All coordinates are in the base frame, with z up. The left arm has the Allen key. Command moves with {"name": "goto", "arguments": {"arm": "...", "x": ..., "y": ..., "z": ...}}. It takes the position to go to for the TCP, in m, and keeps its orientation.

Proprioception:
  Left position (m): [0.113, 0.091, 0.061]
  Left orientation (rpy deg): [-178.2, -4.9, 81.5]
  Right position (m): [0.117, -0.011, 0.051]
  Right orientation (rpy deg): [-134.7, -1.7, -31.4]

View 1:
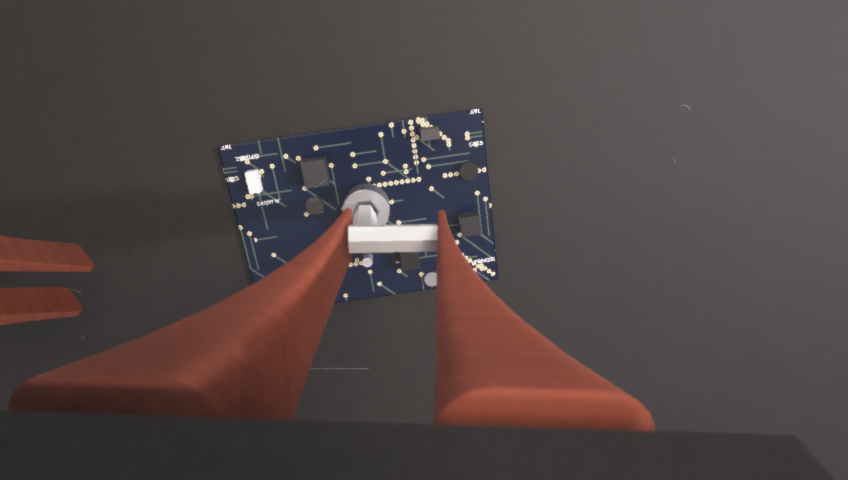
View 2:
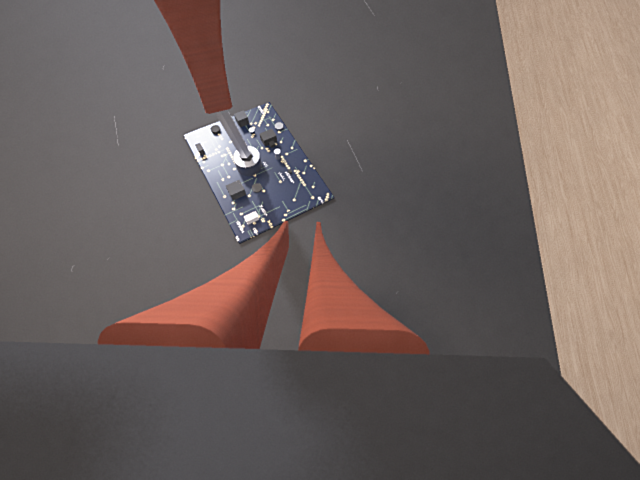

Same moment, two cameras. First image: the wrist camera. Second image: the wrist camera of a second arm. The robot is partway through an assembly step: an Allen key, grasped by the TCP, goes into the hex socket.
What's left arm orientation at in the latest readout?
[-178.2, -4.9, 81.5]
